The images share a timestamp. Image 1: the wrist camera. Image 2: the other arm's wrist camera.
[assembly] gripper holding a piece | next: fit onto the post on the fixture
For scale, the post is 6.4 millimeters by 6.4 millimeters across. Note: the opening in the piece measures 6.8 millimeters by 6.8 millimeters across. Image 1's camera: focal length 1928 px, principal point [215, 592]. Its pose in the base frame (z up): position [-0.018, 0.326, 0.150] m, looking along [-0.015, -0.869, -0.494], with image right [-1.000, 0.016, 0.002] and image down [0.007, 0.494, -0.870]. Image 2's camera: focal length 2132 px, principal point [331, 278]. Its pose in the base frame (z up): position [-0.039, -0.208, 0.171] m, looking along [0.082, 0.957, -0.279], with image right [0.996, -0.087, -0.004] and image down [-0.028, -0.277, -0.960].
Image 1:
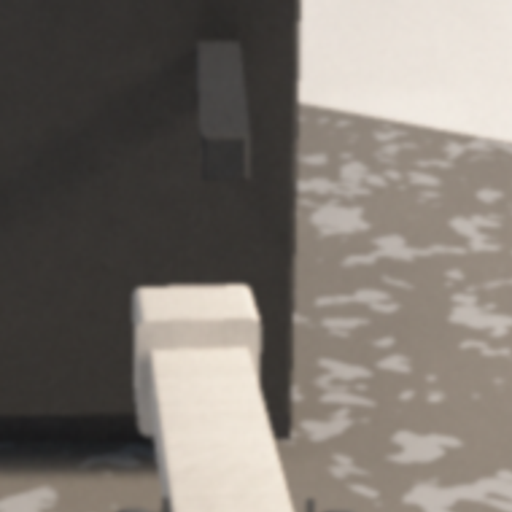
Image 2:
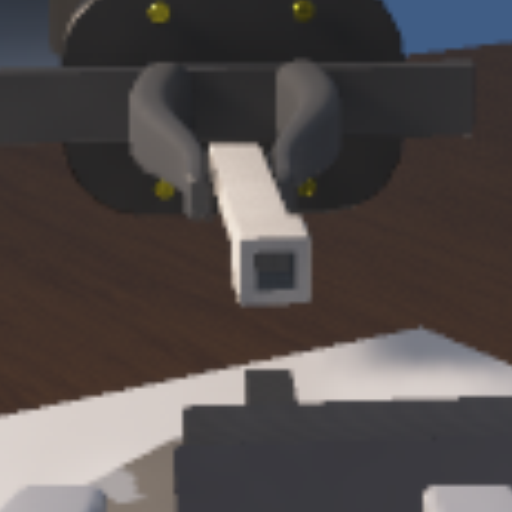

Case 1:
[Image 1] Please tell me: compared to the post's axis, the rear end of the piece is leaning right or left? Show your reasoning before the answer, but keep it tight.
Leading end at [191, 341]
30 mm back along its center line: [212, 447]
If it were straight, that would be at [193, 465]
The difference has a component of 20.0 px right
At about 10.86 px/mm, that's 20.0 / 10.86 = 1.8 mm
Its rear end leans asin(1.8 / 30) = 3° that way, so its leading end points left
Final answer: Right

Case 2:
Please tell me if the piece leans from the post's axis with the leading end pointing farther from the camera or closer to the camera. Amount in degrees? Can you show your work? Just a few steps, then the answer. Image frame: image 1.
If it were straight, the piece would be seen about 22° from end-on
It's seen about 19° from end-on
Its rear end leans 22 - 19 = 3° closer to the camera, so its leading end points farther from the camera
Final answer: 3° farther

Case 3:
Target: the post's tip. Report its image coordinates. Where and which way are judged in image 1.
[225, 157]

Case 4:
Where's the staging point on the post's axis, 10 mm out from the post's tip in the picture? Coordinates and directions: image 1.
[227, 180]

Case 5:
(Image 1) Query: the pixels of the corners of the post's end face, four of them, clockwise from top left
[205, 138], [245, 138], [245, 177], [205, 177]

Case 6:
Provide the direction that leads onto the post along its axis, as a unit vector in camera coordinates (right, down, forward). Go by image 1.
[-0.02, -0.49, 0.87]

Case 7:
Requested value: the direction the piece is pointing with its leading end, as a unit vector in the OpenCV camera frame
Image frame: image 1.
[-0.08, -0.44, 0.90]

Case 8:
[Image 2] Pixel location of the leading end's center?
[275, 271]

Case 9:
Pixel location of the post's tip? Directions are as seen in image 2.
[267, 390]

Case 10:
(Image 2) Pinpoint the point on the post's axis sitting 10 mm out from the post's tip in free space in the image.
[263, 367]

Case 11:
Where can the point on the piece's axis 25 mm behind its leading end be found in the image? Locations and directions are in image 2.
[258, 225]

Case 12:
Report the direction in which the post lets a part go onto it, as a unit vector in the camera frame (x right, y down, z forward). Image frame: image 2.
[0.09, 0.28, -0.96]

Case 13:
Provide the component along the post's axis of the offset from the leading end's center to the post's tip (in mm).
62.8

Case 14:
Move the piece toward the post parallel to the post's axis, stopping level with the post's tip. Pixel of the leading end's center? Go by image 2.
[302, 394]

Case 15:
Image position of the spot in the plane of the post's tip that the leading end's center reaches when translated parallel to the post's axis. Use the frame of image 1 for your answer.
[189, 163]
